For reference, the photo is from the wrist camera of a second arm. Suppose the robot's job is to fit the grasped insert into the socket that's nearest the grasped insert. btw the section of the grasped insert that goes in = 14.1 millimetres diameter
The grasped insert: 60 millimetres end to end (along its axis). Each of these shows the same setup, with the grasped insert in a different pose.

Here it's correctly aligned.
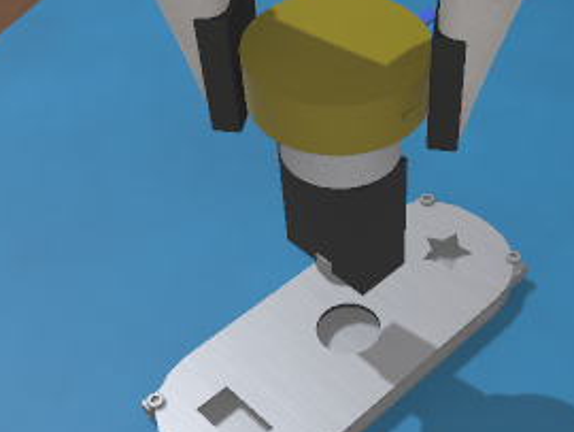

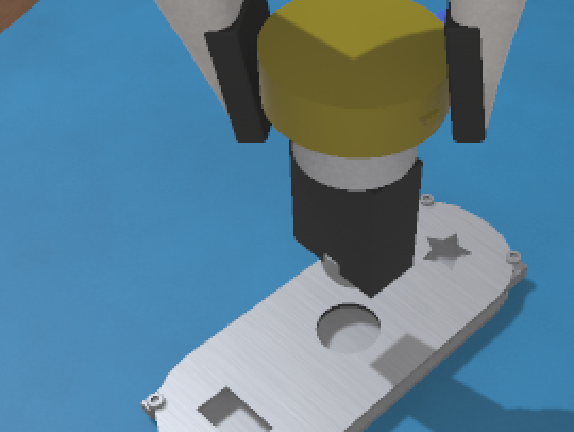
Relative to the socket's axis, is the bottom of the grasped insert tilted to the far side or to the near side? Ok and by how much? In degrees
Far side, 1°
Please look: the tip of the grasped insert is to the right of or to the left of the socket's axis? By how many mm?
Right, 1.5 mm
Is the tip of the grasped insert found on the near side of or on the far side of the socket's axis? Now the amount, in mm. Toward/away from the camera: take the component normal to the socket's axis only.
Near side, 2.5 mm
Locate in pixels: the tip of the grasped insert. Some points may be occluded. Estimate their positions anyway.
(352, 269)

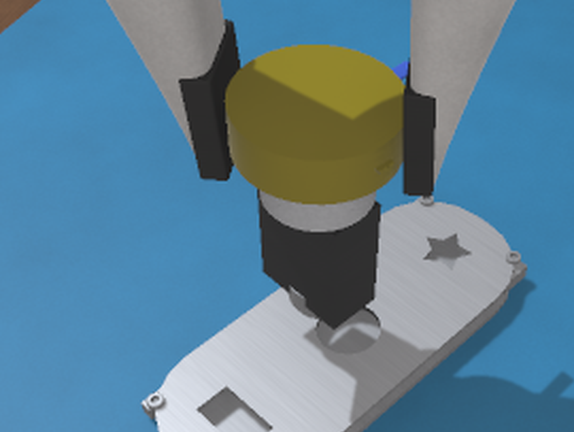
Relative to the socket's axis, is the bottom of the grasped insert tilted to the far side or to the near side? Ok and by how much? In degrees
0°
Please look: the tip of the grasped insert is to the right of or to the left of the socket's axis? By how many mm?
Left, 6.9 mm
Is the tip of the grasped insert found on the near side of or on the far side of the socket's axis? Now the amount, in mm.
Far side, 1.0 mm
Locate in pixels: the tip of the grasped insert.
(318, 300)

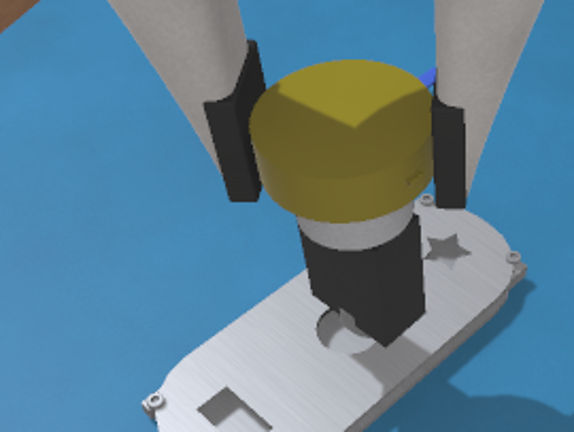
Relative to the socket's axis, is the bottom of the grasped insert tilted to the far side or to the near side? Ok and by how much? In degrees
Near side, 1°
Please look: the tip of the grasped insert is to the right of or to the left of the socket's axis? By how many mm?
Right, 5.3 mm
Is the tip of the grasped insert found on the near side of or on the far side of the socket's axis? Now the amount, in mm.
Near side, 5.9 mm
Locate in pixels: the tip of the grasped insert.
(370, 319)

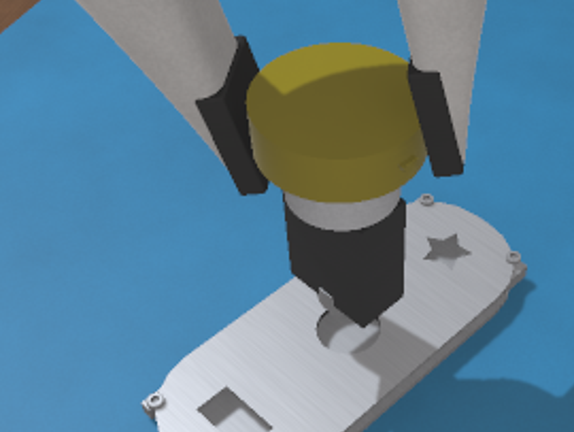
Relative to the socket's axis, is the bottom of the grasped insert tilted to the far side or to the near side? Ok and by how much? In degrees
0°
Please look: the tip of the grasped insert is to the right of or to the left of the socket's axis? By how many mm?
0.0 mm
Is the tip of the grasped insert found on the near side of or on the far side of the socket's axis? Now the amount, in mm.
0.0 mm
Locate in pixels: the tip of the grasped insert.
(347, 300)

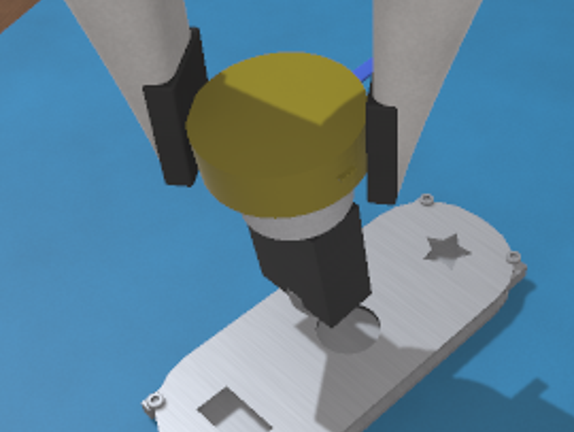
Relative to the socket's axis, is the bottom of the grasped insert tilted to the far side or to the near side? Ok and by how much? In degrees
Far side, 3°
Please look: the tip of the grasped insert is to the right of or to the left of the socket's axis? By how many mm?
Left, 6.6 mm
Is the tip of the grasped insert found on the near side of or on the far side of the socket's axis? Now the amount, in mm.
Far side, 3.1 mm
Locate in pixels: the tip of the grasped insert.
(319, 298)
